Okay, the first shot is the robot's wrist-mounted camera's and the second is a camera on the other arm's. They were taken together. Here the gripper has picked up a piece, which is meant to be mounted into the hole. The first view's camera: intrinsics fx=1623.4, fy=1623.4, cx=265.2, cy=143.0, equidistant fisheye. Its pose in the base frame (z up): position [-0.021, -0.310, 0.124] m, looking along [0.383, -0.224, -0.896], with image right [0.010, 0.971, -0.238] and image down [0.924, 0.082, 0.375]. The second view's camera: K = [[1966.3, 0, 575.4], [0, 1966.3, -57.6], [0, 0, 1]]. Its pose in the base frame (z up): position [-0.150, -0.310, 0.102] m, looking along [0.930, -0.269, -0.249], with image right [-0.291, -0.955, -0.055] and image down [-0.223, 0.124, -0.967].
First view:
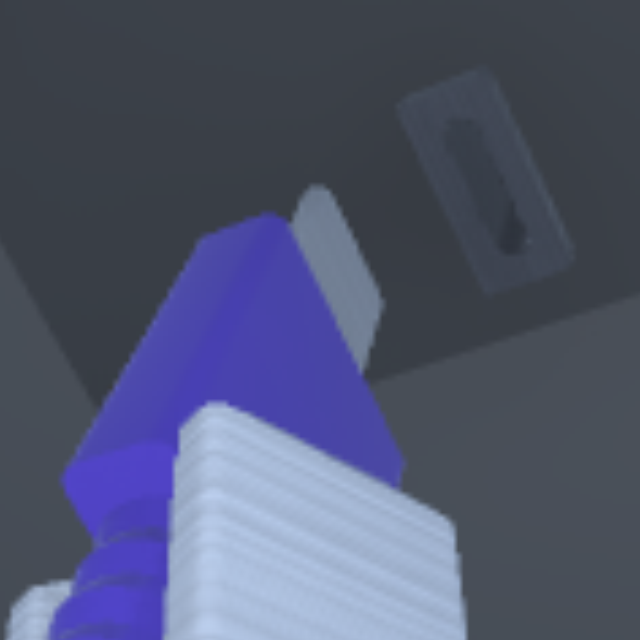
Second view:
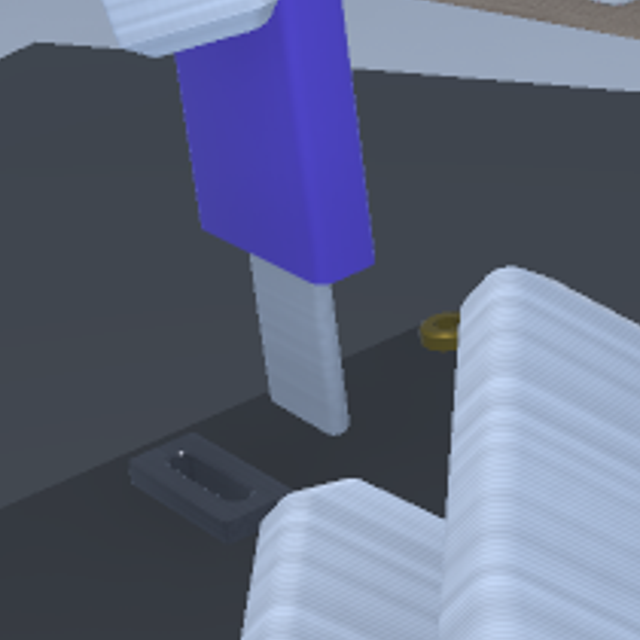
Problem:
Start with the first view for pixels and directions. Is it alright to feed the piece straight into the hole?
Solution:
No. Tilt the piece's back end 3 deg away from the viewer, pivoting on its leading end. Shift the piece 9.2 mm to the right and 9.1 mm toward the viewer. Then push it straight in.
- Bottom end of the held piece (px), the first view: (344, 250)
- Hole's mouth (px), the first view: (485, 189)
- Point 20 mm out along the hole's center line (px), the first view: (452, 302)
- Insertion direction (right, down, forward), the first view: [0.24, -0.37, 0.90]
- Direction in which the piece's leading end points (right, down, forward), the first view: [0.20, -0.34, 0.92]
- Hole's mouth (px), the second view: (208, 475)
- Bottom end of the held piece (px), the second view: (309, 413)
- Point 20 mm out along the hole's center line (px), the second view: (188, 292)
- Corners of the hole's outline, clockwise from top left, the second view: (162, 459), (186, 449), (256, 491), (232, 502)
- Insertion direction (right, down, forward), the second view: [0.05, 0.97, 0.25]
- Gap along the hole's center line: 1.6 mm
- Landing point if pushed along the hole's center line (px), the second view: (311, 427)
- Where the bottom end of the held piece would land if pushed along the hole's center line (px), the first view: (347, 242)

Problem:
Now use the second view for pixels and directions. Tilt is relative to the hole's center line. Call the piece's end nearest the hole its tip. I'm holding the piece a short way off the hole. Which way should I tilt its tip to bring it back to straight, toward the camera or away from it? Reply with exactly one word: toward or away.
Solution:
toward

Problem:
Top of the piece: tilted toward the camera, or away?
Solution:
Toward

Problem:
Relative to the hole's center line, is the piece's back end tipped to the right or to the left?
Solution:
Left
